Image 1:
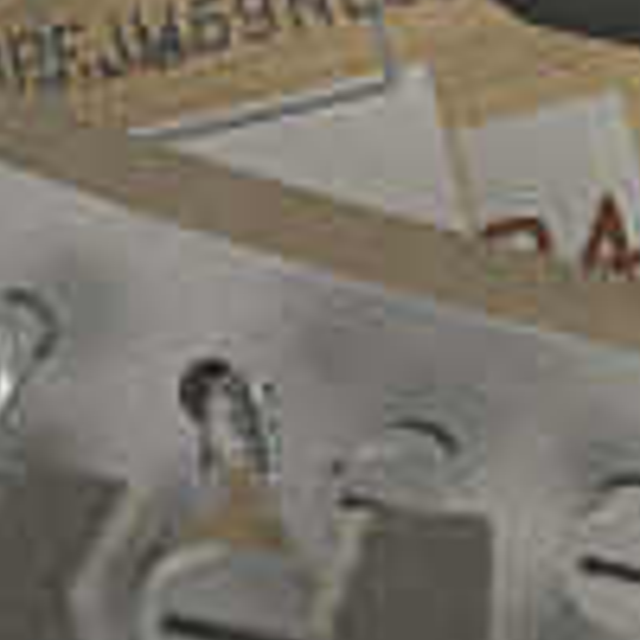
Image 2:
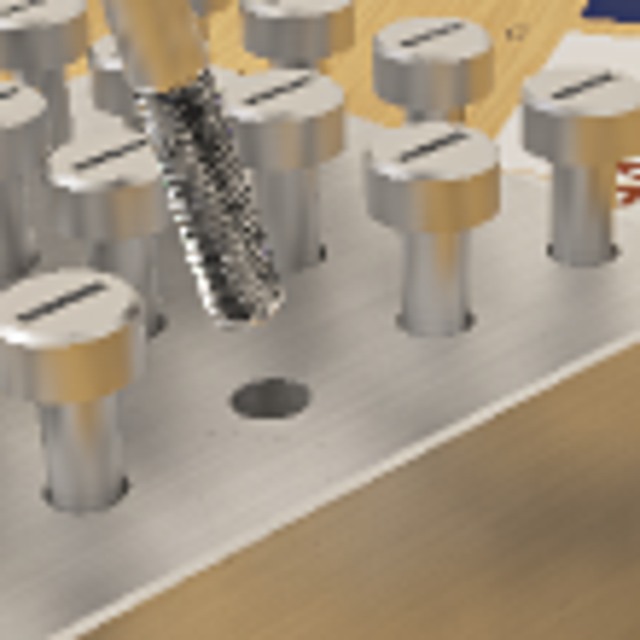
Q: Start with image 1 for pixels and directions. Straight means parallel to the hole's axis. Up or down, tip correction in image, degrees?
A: Down 4°

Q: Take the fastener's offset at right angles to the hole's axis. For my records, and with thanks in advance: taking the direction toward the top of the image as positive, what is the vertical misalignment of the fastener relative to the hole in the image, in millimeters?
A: +3.8 mm

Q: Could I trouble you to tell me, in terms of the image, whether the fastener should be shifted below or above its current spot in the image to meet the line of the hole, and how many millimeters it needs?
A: Below, 3.8 mm

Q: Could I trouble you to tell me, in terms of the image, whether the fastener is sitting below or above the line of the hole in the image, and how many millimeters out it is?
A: Above, 3.8 mm

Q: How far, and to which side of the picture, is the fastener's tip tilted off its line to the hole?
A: 14° to the left

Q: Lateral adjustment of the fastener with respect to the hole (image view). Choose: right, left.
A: Left

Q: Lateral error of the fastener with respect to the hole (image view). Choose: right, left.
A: Right

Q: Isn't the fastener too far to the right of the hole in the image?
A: Yes
